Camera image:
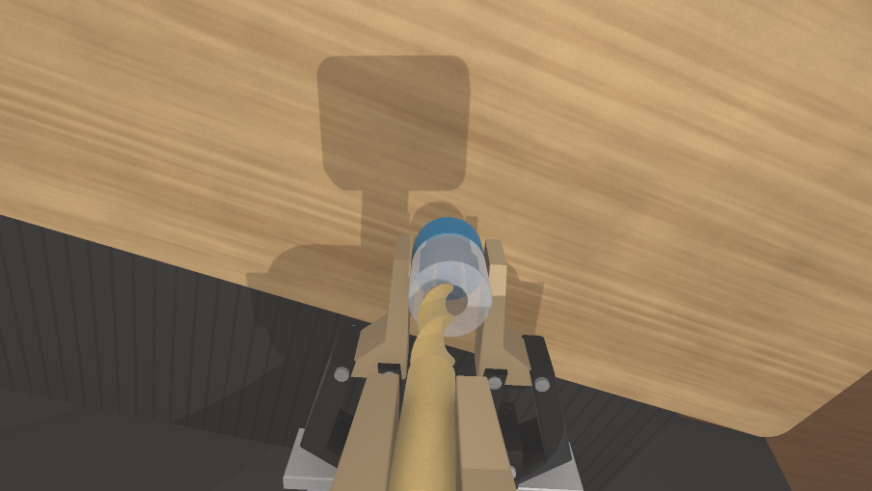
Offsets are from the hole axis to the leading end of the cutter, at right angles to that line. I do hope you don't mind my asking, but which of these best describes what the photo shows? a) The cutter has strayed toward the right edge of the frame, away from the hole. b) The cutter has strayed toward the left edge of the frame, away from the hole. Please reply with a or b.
b
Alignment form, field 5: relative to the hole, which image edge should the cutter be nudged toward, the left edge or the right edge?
Right edge
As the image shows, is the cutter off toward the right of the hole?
No
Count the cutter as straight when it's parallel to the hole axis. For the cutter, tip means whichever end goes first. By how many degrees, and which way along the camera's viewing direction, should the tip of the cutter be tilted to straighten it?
7° toward the camera
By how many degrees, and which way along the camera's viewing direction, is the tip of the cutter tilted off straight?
7° away from the camera
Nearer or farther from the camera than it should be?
nearer
